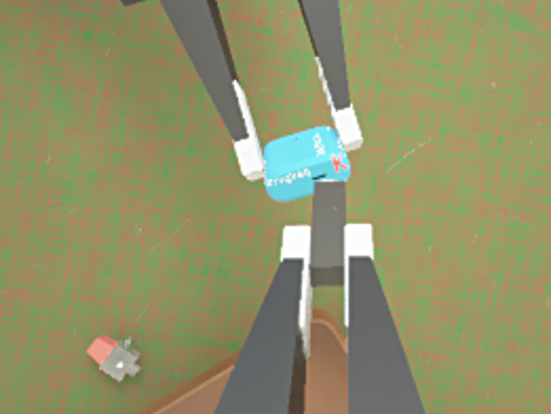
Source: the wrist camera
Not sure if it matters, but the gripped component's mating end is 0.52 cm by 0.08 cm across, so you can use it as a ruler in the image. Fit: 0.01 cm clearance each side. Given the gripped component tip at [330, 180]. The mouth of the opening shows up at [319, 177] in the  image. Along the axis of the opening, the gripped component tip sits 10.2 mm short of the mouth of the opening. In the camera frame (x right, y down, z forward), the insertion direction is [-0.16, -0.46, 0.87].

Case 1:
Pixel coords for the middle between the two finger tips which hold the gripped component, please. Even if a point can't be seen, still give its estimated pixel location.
[329, 243]
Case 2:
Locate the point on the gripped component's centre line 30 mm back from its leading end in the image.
[328, 255]
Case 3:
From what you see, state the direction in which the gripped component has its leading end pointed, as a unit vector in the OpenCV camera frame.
[-0.01, -0.68, 0.73]
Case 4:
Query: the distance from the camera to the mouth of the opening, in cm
17.5 cm
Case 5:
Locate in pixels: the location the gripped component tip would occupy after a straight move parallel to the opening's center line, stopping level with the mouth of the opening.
[326, 167]
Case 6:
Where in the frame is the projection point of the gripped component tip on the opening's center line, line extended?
[323, 191]
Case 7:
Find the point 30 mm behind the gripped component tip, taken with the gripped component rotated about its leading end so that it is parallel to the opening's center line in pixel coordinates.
[346, 229]
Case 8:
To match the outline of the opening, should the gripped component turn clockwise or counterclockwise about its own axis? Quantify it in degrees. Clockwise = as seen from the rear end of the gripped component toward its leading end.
Can't tell exactly from this view: somewhere between 14 degrees clockwise and 20 degrees counterclockwise. A closer look or another angle would help.
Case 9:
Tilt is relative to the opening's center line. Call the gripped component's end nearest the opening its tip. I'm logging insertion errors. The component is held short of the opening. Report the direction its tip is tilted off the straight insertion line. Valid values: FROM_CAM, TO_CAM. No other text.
TO_CAM
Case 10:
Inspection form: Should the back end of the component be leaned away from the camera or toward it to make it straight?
The back end should be leaned 13° toward the camera.
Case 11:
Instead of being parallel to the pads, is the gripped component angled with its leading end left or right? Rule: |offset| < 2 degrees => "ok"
ok
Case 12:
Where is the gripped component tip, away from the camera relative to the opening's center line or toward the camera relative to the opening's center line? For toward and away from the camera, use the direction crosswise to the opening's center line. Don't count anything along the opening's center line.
Toward
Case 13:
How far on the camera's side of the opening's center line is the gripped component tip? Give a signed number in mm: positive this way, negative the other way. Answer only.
2.6
